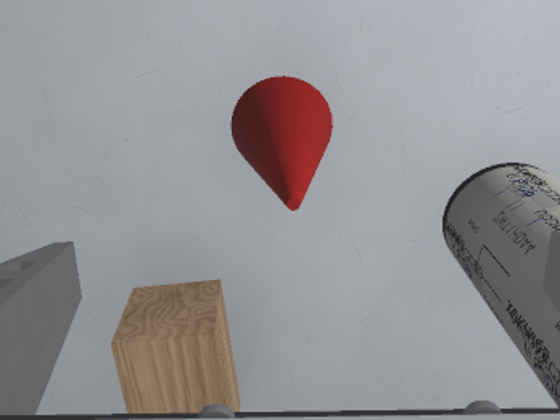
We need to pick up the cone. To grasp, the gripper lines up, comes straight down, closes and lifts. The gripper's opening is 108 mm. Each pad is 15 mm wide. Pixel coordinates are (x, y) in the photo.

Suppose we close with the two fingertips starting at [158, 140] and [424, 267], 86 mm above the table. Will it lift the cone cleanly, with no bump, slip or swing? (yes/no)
yes
